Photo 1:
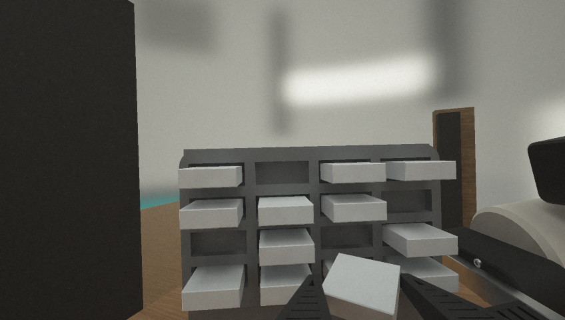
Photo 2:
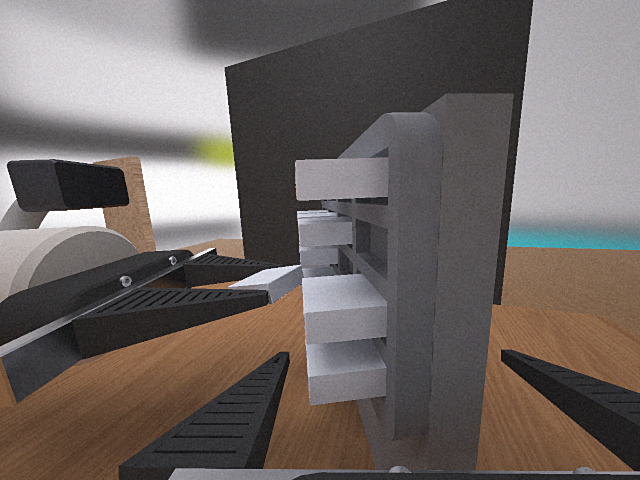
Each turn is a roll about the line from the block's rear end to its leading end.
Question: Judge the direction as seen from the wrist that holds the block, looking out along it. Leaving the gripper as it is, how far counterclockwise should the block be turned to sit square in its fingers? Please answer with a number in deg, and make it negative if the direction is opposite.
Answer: -5
